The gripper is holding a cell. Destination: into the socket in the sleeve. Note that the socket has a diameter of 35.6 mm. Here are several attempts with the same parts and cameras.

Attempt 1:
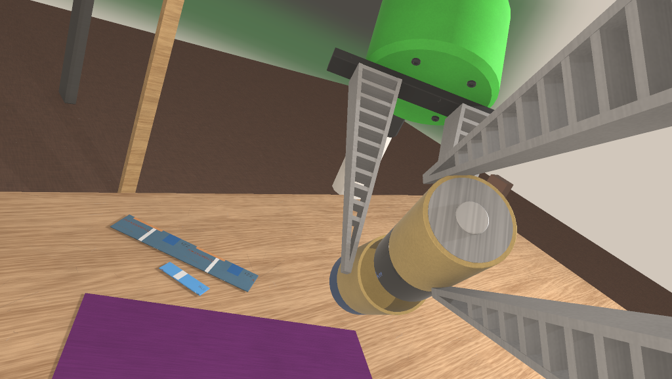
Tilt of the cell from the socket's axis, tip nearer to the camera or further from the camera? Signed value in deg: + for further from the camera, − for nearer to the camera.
1
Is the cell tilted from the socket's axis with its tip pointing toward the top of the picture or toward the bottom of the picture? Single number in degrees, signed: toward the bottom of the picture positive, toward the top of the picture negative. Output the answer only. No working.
9
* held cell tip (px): [408, 264]
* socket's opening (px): [395, 273]
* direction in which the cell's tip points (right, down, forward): [-0.19, 0.41, 0.90]

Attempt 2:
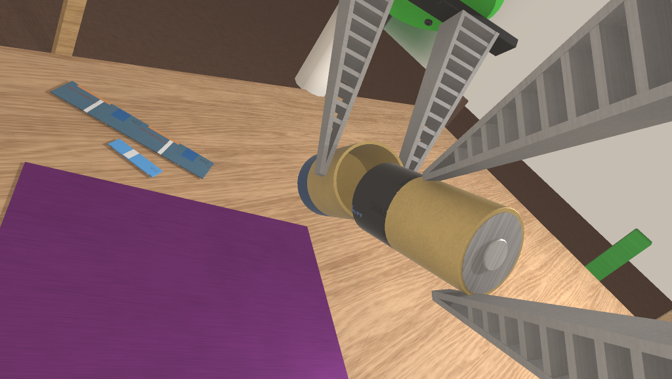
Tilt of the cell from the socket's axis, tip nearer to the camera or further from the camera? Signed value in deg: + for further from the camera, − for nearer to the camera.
-12
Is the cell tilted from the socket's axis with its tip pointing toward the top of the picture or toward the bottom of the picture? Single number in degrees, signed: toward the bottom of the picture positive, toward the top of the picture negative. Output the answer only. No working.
-18
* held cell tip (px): [381, 198]
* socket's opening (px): [371, 181]
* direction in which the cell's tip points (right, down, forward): [-0.54, -0.29, 0.79]

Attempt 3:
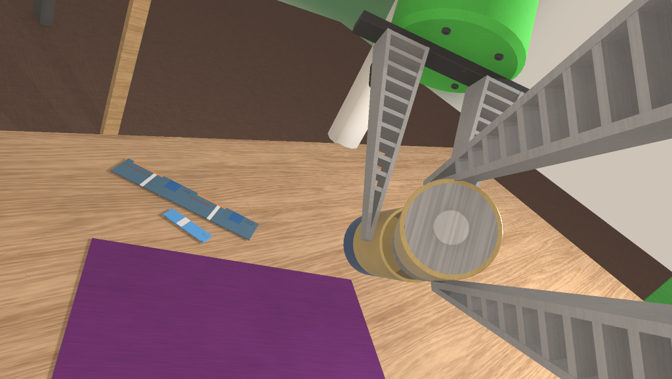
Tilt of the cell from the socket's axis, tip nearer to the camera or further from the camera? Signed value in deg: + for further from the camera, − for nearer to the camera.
21
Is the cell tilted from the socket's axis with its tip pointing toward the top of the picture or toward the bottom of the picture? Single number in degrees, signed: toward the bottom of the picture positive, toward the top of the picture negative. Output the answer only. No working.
5
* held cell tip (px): [427, 244]
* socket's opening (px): [414, 243]
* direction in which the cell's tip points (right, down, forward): [0.08, 0.21, 0.97]

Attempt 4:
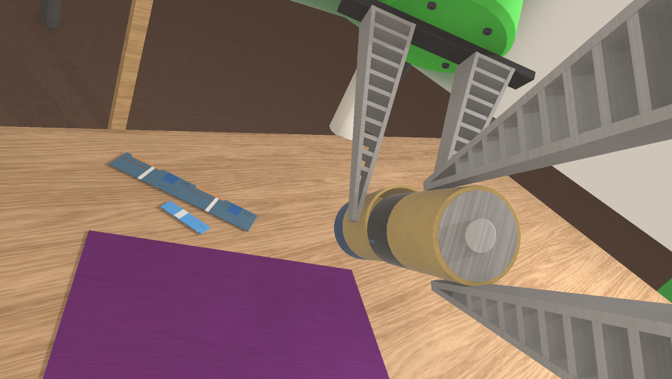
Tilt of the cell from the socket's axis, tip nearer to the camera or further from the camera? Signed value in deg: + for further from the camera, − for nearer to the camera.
-1
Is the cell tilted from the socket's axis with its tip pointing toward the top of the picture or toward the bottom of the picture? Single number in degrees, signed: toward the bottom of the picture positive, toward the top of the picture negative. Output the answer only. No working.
-4
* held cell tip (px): [400, 229]
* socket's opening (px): [402, 223]
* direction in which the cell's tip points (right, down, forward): [-0.28, 0.05, 0.96]
